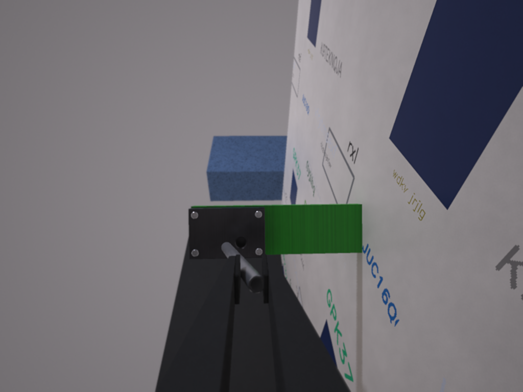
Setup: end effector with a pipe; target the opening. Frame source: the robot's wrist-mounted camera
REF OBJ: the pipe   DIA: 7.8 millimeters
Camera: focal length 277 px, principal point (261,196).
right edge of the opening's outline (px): (245,242)
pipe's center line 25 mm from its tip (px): (231,254)
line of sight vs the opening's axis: 11°
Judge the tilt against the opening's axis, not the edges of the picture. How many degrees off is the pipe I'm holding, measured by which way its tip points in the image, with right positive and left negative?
-13°
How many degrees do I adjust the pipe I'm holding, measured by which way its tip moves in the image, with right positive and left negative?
13°
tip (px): (226,247)
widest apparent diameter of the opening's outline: 10 px
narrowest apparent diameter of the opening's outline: 10 px
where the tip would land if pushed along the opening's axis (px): (229,240)
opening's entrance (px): (240,242)
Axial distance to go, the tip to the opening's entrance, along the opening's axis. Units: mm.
Unclear from nearly end-on: roughly 21 to 46 mm. A look from the side would settle it.
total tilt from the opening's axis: 13°
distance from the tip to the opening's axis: 10 mm
